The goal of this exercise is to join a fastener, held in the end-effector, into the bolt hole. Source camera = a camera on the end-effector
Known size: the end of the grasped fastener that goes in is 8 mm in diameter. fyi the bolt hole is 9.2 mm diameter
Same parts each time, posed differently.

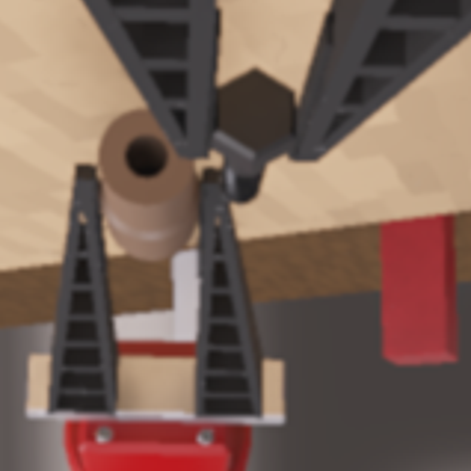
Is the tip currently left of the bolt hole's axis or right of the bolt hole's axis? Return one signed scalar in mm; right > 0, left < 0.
18.5

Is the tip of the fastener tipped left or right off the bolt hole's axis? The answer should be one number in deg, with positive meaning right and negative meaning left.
0
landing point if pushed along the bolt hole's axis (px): (233, 218)
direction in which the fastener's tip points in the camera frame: [-0.03, 0.00, 1.00]

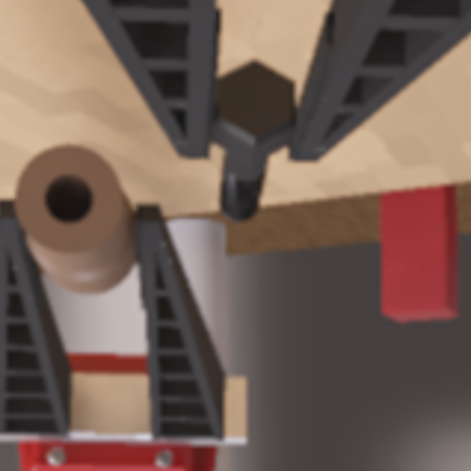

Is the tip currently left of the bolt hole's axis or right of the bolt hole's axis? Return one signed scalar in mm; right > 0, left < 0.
31.7

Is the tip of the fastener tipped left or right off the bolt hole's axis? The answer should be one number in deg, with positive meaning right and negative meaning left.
-1
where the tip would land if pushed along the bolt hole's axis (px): (238, 206)
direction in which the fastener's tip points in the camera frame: [-0.03, 0.15, 0.99]
